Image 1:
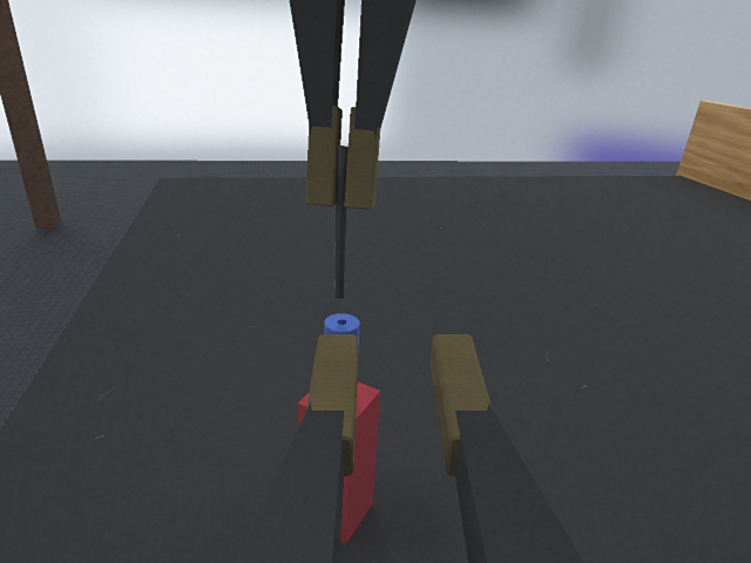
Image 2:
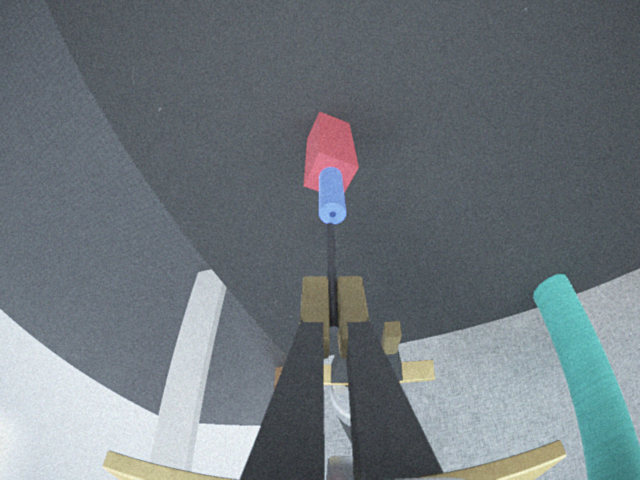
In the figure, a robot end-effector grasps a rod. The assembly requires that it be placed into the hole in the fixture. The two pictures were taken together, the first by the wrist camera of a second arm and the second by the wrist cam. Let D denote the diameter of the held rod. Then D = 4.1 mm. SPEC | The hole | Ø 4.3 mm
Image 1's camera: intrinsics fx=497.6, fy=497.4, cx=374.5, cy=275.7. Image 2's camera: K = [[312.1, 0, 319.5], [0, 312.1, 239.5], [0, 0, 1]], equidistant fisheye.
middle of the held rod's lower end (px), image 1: (339, 296)
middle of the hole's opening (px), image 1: (342, 322)
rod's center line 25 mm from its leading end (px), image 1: (340, 241)
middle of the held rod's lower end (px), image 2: (330, 225)
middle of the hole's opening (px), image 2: (332, 214)
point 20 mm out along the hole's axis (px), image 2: (333, 238)
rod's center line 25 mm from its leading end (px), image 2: (331, 260)
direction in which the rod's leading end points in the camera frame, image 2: [0.00, -0.68, 0.73]
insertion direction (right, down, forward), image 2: [0.00, -0.68, 0.73]
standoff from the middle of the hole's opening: 11.4 mm
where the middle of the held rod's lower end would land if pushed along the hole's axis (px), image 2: (329, 212)
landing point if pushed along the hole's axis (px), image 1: (338, 319)

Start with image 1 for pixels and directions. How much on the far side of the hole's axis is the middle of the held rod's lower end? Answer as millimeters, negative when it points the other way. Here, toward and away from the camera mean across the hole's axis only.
1.9

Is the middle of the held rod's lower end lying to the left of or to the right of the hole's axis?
left

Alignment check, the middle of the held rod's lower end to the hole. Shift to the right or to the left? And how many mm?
1.4 mm right
